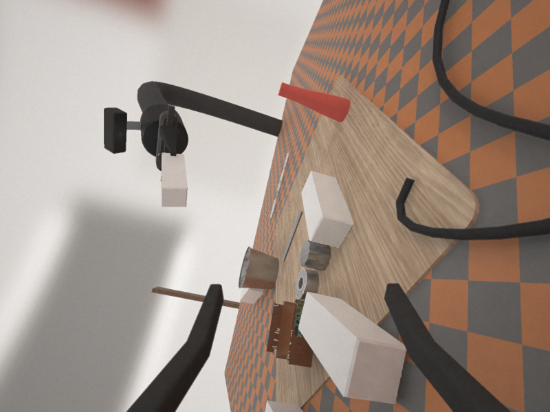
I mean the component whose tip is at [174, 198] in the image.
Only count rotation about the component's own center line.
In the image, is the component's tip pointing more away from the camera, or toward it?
Toward
